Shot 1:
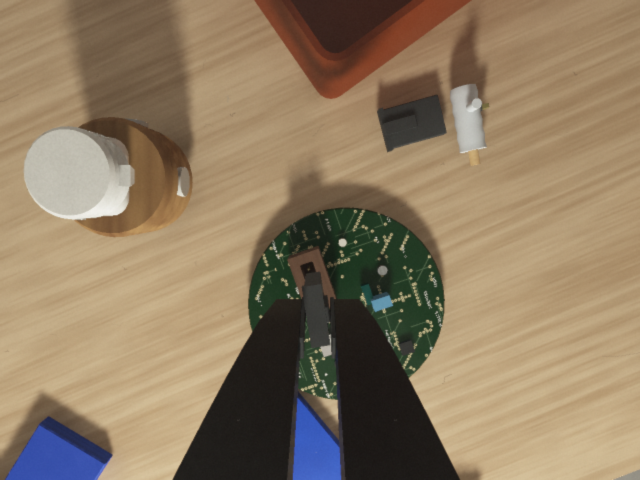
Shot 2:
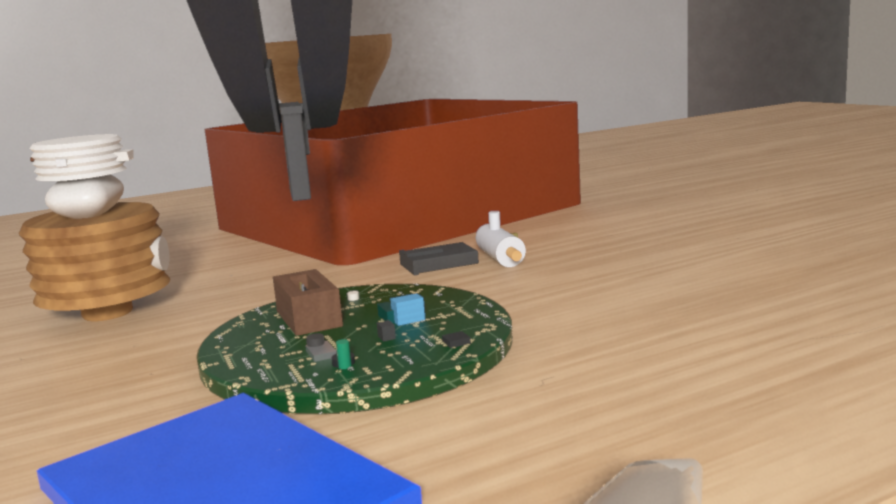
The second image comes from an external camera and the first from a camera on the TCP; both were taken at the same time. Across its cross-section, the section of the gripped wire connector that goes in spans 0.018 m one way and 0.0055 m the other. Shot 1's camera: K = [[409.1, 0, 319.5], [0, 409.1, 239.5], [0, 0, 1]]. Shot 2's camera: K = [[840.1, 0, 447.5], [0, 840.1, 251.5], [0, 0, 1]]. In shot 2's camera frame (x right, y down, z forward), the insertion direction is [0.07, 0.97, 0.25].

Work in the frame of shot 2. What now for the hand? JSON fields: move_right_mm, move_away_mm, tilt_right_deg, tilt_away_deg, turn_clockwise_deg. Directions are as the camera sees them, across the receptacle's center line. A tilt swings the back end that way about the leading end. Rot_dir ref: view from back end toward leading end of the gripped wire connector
{"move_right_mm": -2.0, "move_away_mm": -0.4, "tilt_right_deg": 0, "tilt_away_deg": 0, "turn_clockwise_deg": -10}
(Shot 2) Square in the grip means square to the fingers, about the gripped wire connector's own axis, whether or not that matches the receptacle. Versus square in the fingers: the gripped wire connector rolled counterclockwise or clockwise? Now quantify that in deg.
9° counterclockwise
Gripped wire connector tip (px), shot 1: (316,295)
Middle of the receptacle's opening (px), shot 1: (312,282)
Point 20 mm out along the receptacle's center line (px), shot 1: (312,292)
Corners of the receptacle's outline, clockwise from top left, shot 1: (299,265), (312,261), (326,299), (313,304)
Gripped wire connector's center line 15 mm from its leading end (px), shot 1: (316,306)
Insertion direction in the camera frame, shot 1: [0.00, -0.10, 1.00]
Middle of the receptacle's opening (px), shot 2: (304,282)
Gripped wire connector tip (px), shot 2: (300,195)
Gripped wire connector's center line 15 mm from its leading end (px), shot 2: (294,146)
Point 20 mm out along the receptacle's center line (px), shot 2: (296,220)
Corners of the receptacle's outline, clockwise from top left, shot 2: (288,277), (306,273), (321,287), (301,291)
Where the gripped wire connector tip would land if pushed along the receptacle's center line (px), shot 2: (310,281)
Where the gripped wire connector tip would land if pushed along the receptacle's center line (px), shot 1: (317,281)
